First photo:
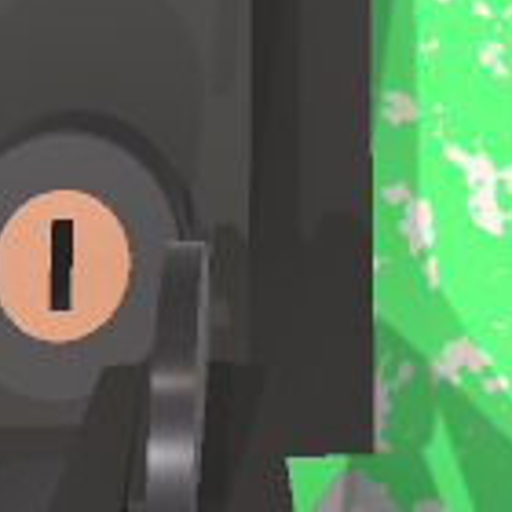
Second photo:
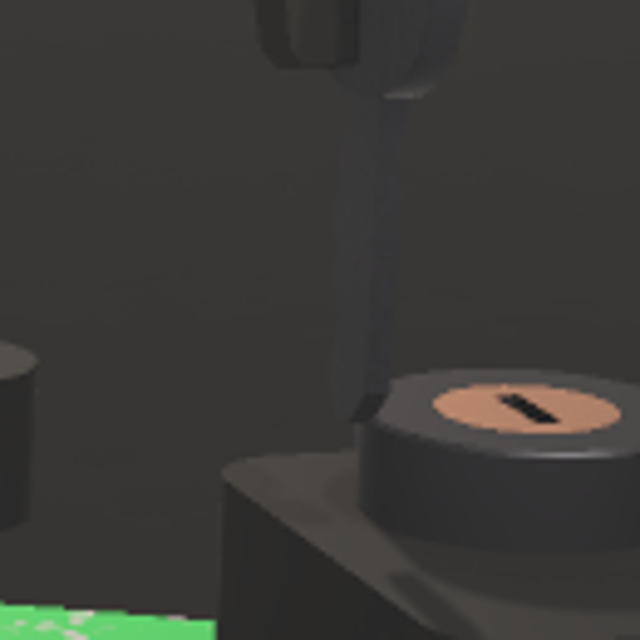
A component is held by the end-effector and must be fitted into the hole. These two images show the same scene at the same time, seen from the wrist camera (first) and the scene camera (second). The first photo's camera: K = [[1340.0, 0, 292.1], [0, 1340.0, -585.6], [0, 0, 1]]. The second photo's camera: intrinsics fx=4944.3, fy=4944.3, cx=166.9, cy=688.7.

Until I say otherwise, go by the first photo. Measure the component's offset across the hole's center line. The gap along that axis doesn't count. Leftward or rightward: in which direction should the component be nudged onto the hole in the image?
Leftward
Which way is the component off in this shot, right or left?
It's off to the right.
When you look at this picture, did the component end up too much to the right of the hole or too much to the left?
right
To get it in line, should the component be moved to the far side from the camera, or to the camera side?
To the far side from the camera, 3 mm.
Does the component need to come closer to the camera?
No.
